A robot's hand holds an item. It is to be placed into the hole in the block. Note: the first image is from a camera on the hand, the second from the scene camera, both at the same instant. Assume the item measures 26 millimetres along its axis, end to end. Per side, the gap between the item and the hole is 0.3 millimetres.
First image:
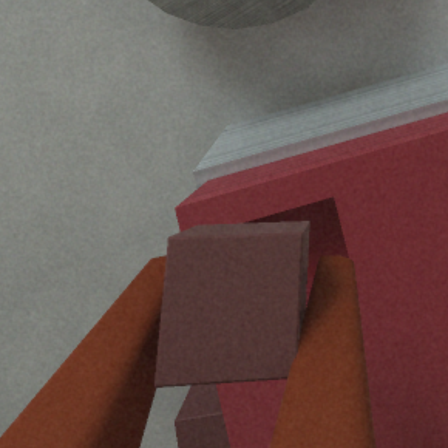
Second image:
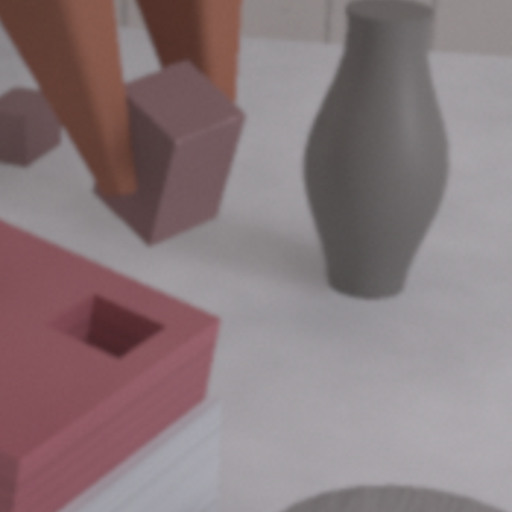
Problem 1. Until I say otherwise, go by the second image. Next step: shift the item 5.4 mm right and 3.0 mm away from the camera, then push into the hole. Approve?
Not yet. That move goes the wrong way. Tilt the item's back end 3° left and 16° away from the camera, pivoting on its tip. Turn it 15° counterclockwise, as seen from its back end. Move the item 5.4 mm left and 3.0 mm away from the camera. Then guide it straight in.
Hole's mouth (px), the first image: (299, 256)
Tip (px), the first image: (250, 282)
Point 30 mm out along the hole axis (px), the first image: (258, 325)
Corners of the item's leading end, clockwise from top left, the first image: (198, 224), (309, 220), (304, 340), (188, 347)
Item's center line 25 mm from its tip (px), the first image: (232, 306)
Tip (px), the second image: (154, 205)
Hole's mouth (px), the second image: (106, 325)
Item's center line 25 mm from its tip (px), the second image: (180, 103)
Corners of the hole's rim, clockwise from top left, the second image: (44, 324), (94, 293), (167, 326), (118, 359)
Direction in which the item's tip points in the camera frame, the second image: [-0.20, 0.68, 0.71]
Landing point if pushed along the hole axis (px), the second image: (132, 337)
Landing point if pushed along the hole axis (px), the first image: (291, 223)

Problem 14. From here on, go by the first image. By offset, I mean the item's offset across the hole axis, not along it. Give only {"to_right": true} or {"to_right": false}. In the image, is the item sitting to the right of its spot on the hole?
{"to_right": false}

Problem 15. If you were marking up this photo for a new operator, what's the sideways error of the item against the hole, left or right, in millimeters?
Left, 1.6 mm

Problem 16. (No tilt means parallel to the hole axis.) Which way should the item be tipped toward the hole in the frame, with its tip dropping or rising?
rising
